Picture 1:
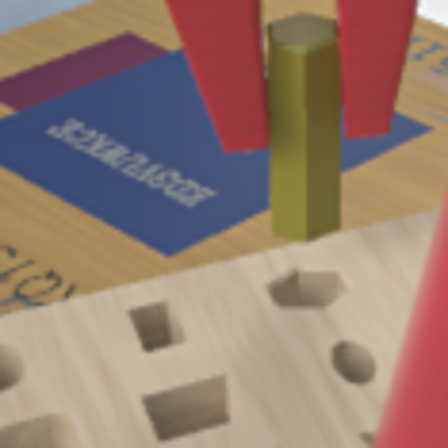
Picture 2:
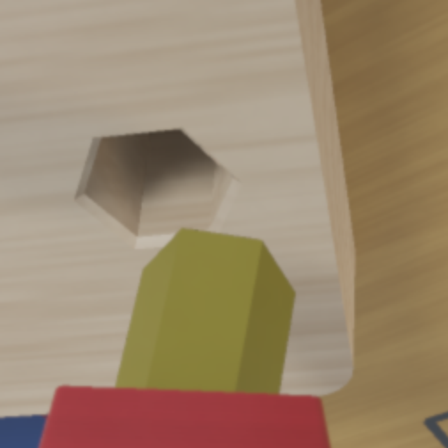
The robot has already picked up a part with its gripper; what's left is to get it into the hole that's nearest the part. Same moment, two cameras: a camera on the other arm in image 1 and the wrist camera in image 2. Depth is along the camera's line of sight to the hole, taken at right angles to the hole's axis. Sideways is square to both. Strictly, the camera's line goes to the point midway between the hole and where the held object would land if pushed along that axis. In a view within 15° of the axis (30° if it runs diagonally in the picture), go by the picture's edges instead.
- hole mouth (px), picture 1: (309, 286)
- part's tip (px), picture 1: (305, 223)
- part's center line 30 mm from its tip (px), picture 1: (303, 63)
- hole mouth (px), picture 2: (156, 192)
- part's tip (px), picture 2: (220, 274)
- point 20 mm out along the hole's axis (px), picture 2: (130, 397)
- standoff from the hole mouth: 8.1 mm
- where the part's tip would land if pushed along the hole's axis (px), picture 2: (227, 197)
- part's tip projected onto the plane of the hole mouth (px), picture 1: (308, 267)
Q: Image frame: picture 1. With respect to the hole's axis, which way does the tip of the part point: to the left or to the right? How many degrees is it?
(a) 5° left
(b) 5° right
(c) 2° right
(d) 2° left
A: d
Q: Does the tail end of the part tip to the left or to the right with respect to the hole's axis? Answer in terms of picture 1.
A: right
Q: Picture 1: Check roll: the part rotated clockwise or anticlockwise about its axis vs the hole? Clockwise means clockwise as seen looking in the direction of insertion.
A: clockwise
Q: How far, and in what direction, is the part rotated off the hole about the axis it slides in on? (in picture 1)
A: 14 degrees clockwise
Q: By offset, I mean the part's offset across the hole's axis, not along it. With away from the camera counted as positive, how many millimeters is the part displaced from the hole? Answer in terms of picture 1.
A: 5.6 mm
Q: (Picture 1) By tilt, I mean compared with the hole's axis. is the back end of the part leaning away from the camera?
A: no
